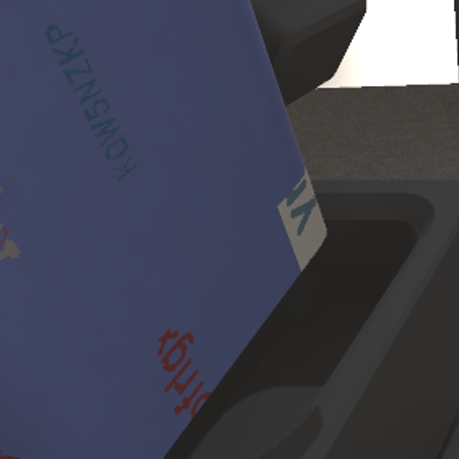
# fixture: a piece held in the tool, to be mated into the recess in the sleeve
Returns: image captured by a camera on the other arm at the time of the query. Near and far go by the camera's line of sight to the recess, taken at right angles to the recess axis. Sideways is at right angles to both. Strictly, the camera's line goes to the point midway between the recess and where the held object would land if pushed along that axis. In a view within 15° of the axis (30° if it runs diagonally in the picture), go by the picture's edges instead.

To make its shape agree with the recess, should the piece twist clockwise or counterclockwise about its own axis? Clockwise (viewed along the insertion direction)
clockwise
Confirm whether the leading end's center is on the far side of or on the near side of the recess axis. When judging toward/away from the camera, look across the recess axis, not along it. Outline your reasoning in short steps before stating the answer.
Leading end at [127, 347], recess at [260, 304]
Gap along the axis ≈ 7.0 mm
Pushed straight in, it lands at [179, 417]
Its miss has a component of 53.4 px to the near side
Scale that way ≈ 9.39 px/mm
Offset = 53.4 / 9.39 = 5.7 mm
Final answer: near side
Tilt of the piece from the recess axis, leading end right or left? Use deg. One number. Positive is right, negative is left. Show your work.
Leading end at [127, 347]
10 mm back along its center line: [53, 215]
If it were straight, that would be at [35, 221]
The difference has a component of 18.5 px right
At about 29.75 px/mm, that's 18.5 / 29.75 = 0.6 mm
Its back end leans asin(0.6 / 10) = 3° that way, so its leading end points left
Final answer: -3
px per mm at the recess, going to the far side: 8.4
